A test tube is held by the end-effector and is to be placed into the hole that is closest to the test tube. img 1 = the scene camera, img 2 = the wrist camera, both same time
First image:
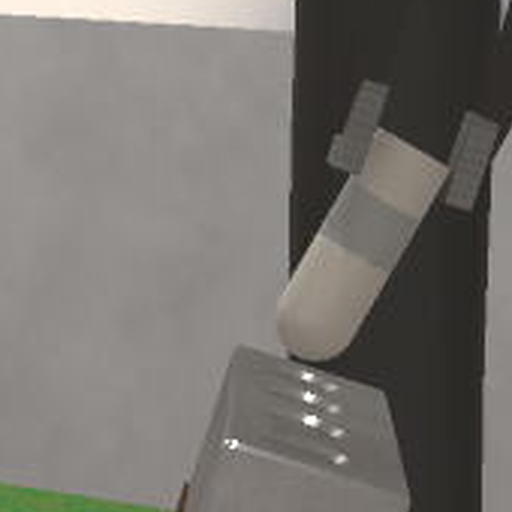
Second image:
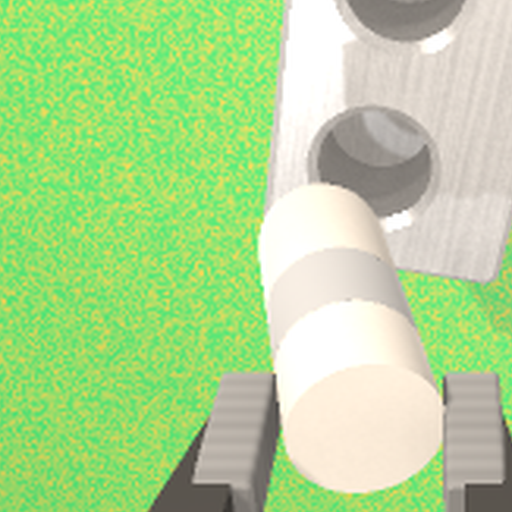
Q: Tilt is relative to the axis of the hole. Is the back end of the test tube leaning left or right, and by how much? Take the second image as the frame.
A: Right, 12°
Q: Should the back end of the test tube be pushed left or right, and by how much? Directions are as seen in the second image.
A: Left, 12°
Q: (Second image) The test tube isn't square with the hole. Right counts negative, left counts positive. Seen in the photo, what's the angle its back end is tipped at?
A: -12°
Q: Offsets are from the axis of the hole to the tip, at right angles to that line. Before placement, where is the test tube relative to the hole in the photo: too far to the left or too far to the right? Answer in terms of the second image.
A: It's too far to the left.
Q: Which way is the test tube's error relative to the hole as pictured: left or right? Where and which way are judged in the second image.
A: Left
